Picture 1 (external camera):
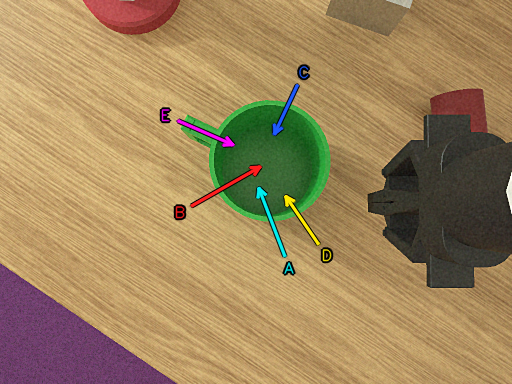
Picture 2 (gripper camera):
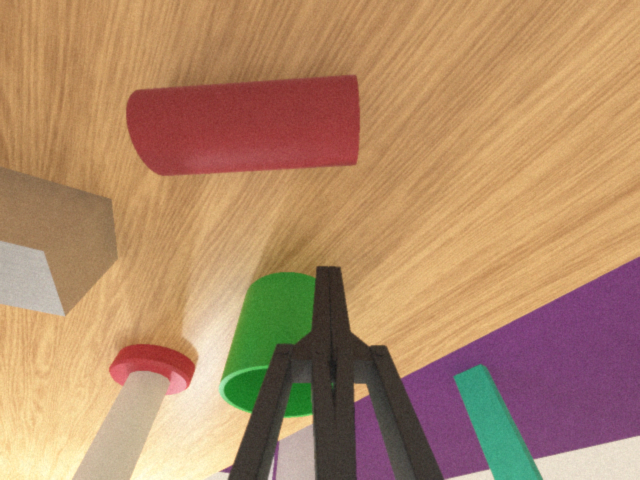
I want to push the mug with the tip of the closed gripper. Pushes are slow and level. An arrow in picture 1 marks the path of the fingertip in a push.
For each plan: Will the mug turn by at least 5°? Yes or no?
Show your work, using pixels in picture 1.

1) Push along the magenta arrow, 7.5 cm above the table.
Center of mass: [261, 163]
Path: [178, 120] to [232, 144]
The line of the push goes through the center of mass.
That leaves almost no lever to turn it.
Answer: No
